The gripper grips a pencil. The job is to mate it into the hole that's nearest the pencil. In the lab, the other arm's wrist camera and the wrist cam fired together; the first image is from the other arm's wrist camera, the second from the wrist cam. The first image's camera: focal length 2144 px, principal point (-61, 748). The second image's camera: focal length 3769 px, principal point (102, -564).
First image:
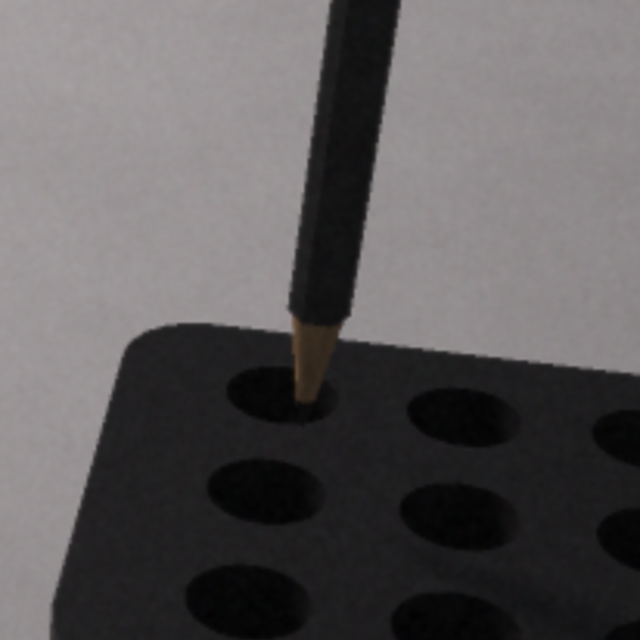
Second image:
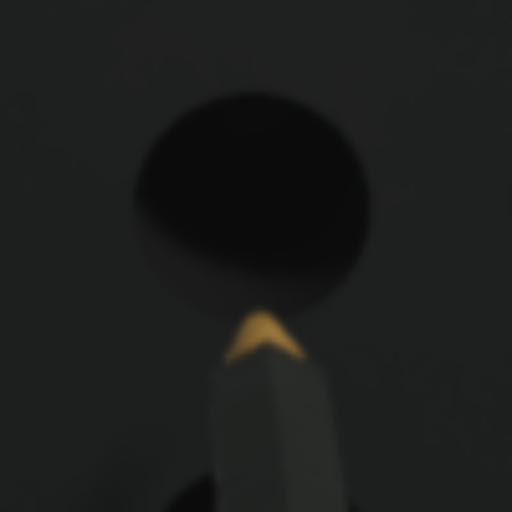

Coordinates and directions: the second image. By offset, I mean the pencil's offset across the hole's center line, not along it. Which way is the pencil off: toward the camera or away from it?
Away from the camera, 3.0 mm.
